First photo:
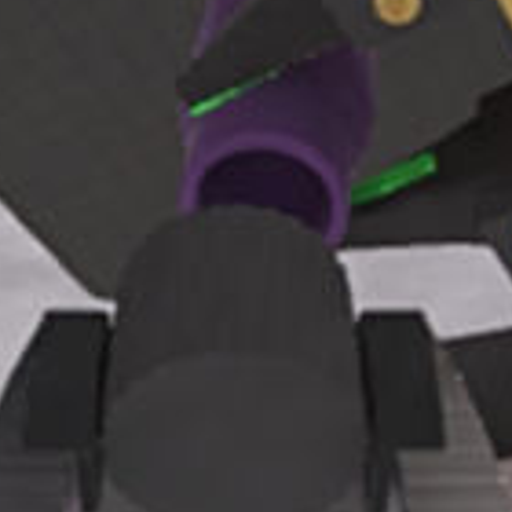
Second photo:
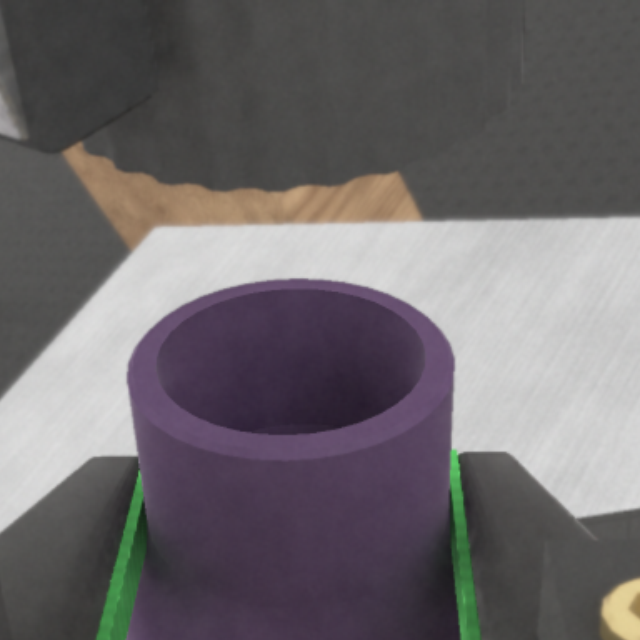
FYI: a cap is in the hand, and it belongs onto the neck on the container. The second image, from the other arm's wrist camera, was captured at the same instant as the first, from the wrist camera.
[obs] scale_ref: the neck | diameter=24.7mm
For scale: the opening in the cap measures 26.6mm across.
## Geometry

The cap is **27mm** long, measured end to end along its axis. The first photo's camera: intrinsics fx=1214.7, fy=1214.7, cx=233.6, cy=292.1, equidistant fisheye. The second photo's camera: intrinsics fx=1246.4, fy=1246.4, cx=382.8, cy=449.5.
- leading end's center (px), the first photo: [234, 301]
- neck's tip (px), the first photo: [263, 208]
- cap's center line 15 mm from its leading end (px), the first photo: [234, 378]
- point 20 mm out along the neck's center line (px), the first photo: [249, 294]
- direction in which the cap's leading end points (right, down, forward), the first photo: [0.00, -0.62, 0.78]
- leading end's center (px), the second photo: [291, 72]
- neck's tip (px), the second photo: [291, 355]
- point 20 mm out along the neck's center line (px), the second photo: [278, 98]
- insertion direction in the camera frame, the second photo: [0.00, 0.80, 0.60]
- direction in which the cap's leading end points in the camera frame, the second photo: [0.05, 0.74, 0.67]
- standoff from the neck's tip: 21.1 mm
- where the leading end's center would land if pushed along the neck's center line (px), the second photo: [303, 342]
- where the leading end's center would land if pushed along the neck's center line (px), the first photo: [249, 209]

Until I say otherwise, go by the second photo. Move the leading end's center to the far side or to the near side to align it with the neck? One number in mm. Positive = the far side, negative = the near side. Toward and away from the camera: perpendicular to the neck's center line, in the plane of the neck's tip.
-1.7

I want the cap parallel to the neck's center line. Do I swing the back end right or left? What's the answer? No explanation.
right

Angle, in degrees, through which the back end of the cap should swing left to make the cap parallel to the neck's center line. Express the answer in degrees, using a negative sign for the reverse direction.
-4

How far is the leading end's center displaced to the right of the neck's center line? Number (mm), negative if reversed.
0.9

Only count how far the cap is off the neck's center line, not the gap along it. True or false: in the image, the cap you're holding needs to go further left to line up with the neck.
True

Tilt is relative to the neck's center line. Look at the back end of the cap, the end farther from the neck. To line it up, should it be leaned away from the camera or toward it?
Away
